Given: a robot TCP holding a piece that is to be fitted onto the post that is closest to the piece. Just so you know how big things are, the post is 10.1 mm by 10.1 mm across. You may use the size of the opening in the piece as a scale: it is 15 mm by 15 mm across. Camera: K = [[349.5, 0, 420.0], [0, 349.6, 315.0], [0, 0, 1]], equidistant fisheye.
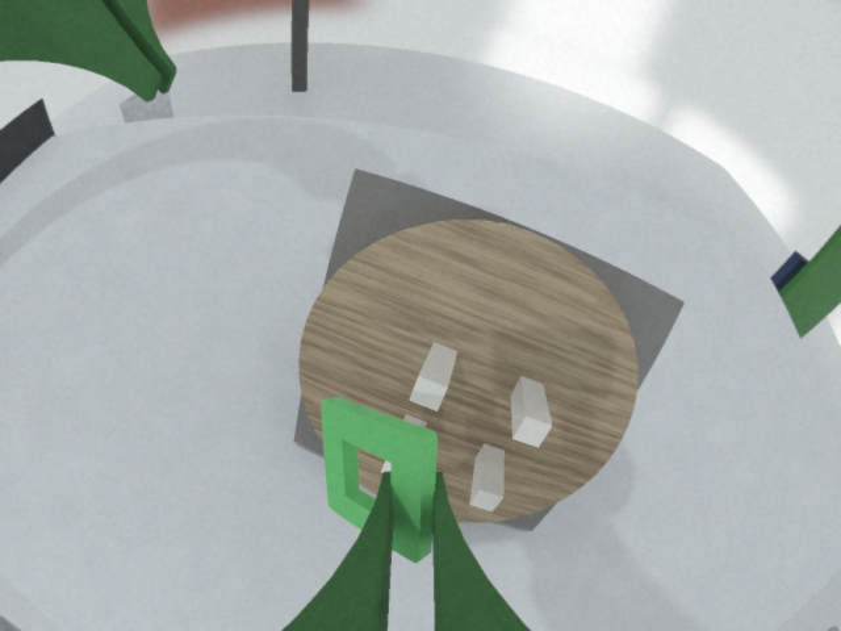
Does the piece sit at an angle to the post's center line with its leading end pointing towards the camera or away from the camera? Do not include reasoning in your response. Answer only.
away
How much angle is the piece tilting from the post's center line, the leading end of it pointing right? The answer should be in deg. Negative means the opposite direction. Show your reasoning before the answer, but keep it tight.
Leading end at [380, 474]
10 mm back along its center line: [345, 490]
If it were straight, that would be at [366, 506]
The difference has a component of 26.1 px left
At about 5.03 px/mm, that's 26.1 / 5.03 = 5.2 mm
Its rear end leans asin(5.2 / 10) = 31° that way, so its leading end points right
Answer: 31
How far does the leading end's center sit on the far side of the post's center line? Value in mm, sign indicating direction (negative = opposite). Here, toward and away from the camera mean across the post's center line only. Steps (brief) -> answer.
Leading end at [380, 474], post at [428, 394]
Gap along the axis ≈ 43.2 mm
Pushed straight on, it lands at [420, 383]
Its miss has a component of 7.2 px towards the camera
Scale that way ≈ 2.63 px/mm
Offset = 7.2 / 2.63 = 2.7 mm
Answer: -2.7
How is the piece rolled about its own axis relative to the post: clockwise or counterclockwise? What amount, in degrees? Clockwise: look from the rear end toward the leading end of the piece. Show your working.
Across its leading end, its midline runs from [380, 411] to [381, 527]
Matched to the post, that would run from [401, 424] to [364, 512]
So it's rolled about 23° counterclockwise
Answer: counterclockwise, 23°
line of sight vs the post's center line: 32°
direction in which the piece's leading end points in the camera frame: [0.64, -0.03, 0.77]
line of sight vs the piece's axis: 53°
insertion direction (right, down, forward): [0.20, -0.30, 0.93]
